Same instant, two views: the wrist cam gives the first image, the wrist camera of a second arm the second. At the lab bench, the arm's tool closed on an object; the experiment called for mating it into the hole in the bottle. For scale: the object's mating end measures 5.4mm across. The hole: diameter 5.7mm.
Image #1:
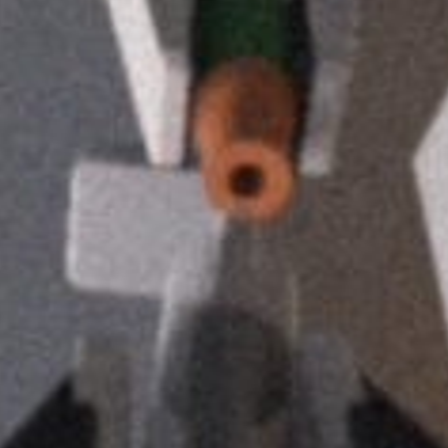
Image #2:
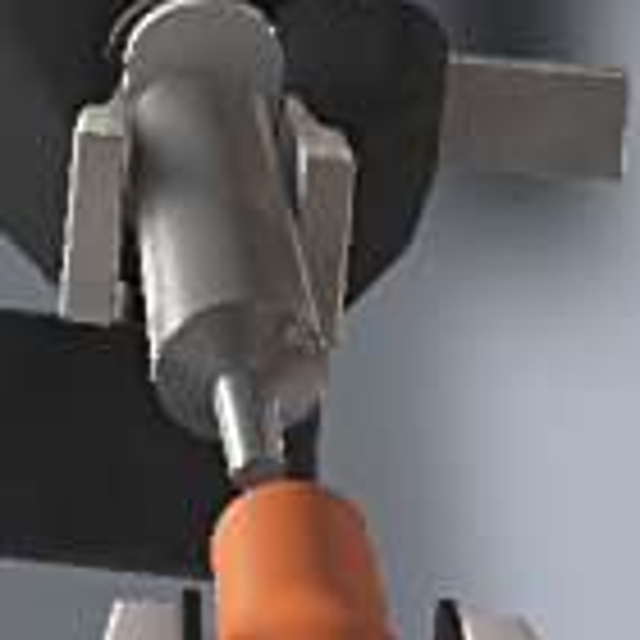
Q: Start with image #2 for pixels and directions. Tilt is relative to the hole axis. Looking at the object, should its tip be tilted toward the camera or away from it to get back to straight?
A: toward
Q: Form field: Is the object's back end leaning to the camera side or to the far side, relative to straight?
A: The back end leans 7° to the camera side.
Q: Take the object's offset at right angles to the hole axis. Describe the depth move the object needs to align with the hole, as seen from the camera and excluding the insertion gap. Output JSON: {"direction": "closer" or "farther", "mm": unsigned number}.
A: {"direction": "closer", "mm": 1.6}
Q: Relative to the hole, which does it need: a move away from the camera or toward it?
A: toward
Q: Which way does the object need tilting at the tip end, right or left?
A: Left
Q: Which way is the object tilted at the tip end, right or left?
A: Right
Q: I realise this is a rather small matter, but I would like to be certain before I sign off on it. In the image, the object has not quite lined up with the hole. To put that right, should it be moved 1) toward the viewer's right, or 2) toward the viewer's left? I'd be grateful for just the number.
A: 1
